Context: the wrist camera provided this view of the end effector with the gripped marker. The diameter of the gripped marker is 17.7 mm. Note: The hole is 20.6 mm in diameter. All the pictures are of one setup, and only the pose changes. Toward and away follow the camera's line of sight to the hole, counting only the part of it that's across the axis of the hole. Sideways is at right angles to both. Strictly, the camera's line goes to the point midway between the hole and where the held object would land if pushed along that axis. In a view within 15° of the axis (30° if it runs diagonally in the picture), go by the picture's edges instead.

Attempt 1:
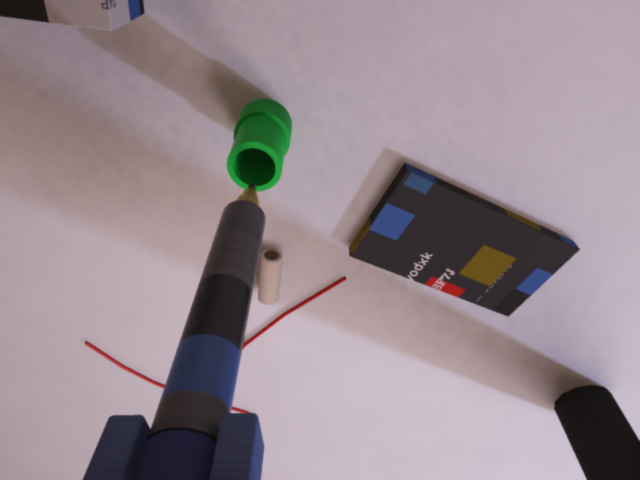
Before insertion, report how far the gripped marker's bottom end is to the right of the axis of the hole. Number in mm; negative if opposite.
+1
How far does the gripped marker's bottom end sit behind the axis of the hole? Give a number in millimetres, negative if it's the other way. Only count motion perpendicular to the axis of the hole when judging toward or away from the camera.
0
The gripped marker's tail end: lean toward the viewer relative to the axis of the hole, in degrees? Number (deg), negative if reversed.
0
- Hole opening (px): [254, 167]
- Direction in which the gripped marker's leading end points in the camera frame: [-0.01, -0.60, 0.80]

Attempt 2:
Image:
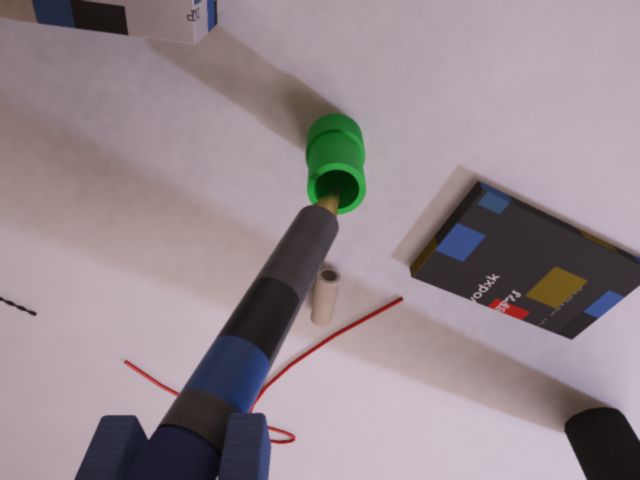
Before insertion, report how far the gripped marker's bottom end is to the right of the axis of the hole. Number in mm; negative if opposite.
0
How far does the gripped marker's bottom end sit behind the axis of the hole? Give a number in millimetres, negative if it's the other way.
-1
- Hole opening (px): [336, 190]
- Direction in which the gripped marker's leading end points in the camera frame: [0.30, -0.57, 0.76]

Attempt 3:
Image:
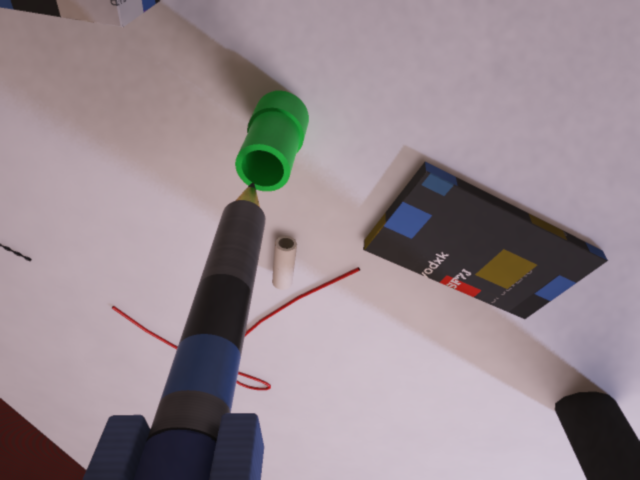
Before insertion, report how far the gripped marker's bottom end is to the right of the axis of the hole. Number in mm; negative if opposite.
-2
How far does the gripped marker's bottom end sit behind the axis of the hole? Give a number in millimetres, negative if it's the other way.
+1
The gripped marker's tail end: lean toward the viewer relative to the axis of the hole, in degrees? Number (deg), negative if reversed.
+8
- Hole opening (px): [262, 168]
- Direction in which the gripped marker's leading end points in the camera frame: [-0.01, -0.60, 0.80]

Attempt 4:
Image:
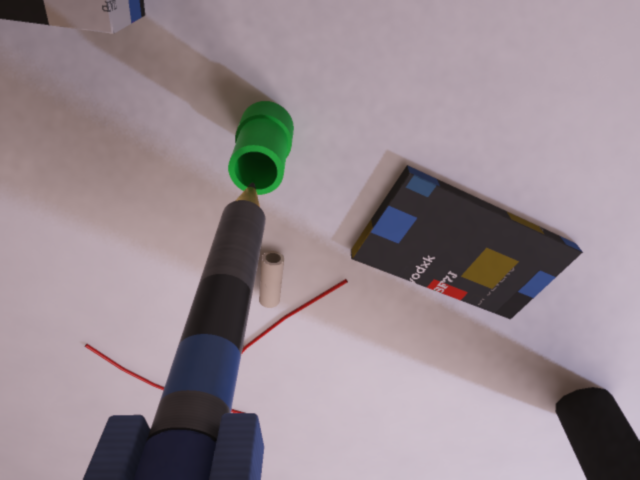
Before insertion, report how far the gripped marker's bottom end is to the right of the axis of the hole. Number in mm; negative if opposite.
0
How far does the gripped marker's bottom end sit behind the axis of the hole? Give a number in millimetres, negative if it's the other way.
0
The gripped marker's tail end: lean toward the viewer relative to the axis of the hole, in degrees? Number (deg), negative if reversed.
0
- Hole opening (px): [256, 171]
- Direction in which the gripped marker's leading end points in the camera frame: [-0.01, -0.60, 0.80]

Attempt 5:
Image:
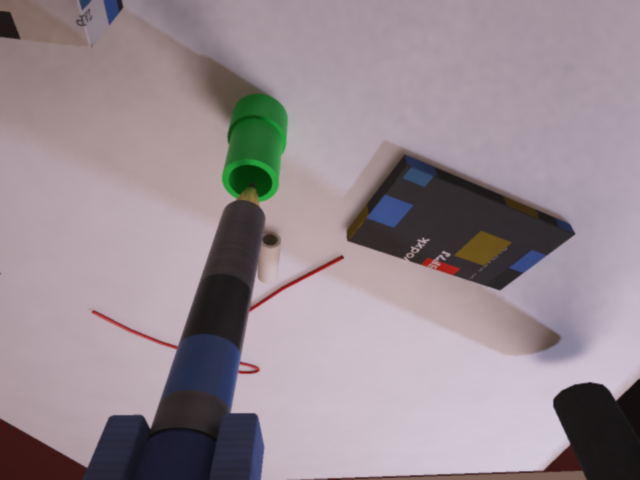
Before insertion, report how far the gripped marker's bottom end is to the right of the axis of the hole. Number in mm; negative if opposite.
+1
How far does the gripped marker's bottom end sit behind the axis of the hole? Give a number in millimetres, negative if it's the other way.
-4
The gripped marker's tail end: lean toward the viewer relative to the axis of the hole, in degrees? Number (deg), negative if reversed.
+11
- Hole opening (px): [250, 181]
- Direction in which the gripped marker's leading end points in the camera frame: [-0.01, -0.60, 0.80]

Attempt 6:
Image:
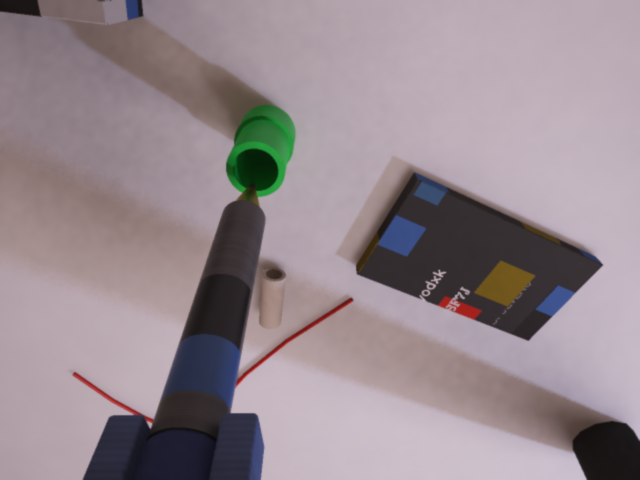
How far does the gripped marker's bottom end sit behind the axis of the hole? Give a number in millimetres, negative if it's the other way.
+7
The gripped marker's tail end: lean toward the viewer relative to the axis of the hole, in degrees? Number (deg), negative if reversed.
-5
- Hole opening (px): [255, 170]
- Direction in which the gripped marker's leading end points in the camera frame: [-0.01, -0.60, 0.80]

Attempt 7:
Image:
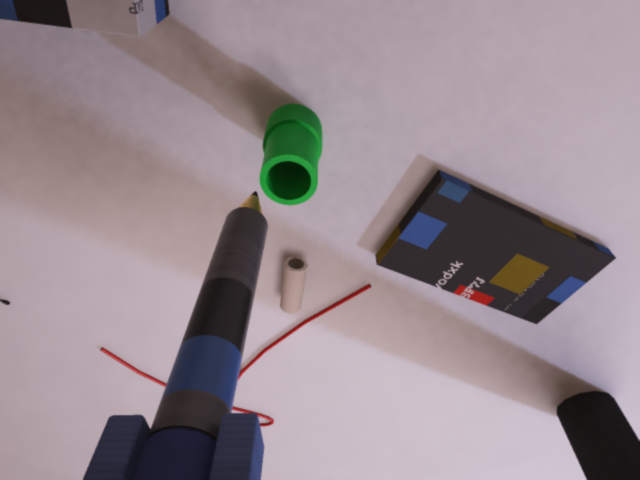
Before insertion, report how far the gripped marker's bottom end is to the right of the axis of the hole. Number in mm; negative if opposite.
-14
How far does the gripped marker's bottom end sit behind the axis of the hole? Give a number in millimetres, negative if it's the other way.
+9
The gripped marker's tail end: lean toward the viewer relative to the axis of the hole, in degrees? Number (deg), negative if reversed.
+4
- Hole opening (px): [288, 181]
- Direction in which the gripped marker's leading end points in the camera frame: [0.00, -0.57, 0.82]

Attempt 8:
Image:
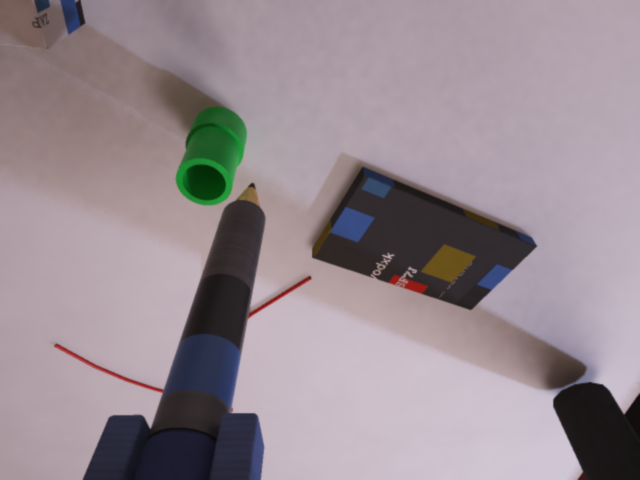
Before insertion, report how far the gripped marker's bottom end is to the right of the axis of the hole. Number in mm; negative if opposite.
+22
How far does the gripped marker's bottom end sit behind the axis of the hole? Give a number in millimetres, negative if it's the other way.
-13
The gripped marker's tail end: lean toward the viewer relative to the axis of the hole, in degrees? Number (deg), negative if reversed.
+2
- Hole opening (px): [204, 182]
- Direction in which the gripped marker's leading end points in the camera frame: [-0.01, -0.60, 0.80]
